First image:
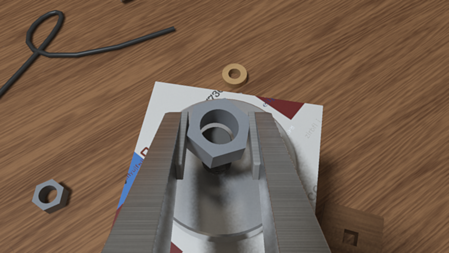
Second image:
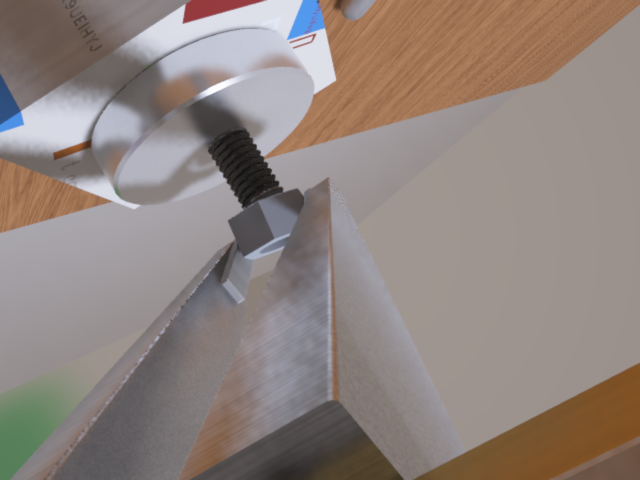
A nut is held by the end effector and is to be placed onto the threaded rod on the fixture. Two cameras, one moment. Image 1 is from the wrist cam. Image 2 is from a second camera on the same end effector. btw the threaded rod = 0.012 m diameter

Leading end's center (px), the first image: (216, 139)
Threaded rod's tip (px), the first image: (215, 141)
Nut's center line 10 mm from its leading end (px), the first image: (219, 126)
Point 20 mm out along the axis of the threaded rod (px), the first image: (213, 113)
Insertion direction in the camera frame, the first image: [0.02, 0.44, 0.90]
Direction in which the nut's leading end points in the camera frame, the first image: [-0.11, 0.44, 0.89]
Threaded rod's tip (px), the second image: (264, 201)
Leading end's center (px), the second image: (266, 207)
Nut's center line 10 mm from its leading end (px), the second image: (282, 242)
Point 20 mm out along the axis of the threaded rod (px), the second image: (305, 267)
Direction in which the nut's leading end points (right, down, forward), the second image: [-0.41, -0.90, 0.13]
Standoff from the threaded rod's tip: 0.14 cm
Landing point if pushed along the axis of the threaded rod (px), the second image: (263, 202)
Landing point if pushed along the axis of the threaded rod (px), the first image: (216, 141)

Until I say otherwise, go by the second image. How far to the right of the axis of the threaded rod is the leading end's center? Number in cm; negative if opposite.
-0.04

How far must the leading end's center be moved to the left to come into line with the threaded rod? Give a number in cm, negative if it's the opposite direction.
-0.04

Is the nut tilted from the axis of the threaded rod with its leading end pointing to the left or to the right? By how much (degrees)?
Right, 7°

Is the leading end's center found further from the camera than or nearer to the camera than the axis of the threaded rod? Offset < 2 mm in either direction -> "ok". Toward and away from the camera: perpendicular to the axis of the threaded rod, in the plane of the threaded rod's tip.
ok

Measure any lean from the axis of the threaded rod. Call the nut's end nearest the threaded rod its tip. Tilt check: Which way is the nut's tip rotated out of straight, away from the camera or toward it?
The tip is rotated 2° toward the camera.
